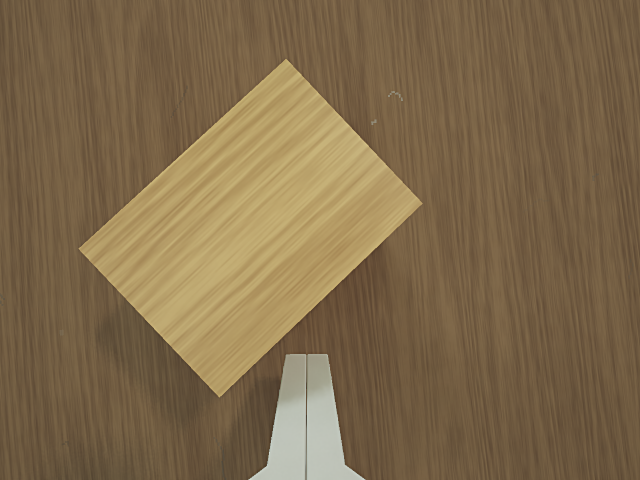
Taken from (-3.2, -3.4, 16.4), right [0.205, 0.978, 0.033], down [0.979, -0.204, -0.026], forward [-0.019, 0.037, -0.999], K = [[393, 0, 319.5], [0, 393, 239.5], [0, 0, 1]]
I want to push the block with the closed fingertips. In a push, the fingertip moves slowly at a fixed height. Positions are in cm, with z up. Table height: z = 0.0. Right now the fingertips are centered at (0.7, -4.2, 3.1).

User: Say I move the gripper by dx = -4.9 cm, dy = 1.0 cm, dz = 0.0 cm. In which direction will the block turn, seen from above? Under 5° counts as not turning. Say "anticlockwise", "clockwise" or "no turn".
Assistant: anticlockwise

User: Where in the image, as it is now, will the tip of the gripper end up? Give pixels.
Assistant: (305, 221)

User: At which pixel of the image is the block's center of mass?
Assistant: (266, 231)

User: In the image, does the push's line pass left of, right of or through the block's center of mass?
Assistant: Right of it
